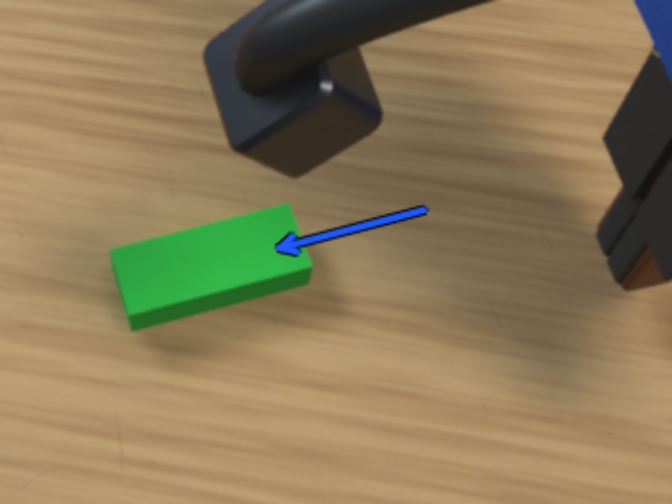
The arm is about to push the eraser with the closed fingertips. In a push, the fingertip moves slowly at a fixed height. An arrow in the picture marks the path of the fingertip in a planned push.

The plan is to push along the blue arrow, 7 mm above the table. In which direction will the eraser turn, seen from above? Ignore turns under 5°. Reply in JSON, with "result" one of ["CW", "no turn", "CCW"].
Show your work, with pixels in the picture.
The push goes from (424, 209) to (279, 248).
In the picture, it goes mostly left.
The center of mass is at (210, 267).
The push's line passes through the center of mass.
Pushing left, through the center of mass, slides it with almost no turn.
Answer: {"result": "no turn"}
